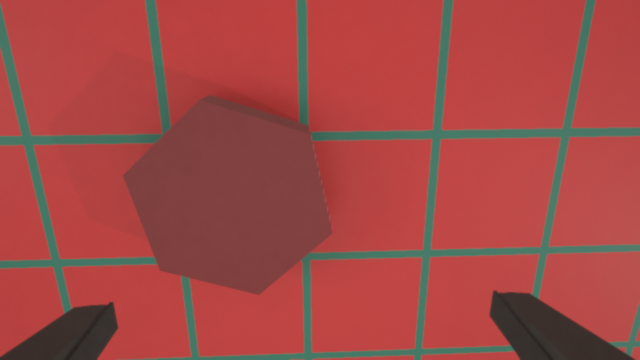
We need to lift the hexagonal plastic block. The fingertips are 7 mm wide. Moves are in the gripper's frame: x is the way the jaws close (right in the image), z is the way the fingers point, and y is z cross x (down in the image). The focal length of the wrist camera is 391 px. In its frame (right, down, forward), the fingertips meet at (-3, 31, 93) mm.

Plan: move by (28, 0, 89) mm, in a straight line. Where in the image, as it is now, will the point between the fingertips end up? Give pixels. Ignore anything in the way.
(365, 187)

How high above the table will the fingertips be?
0 mm

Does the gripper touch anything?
Yes
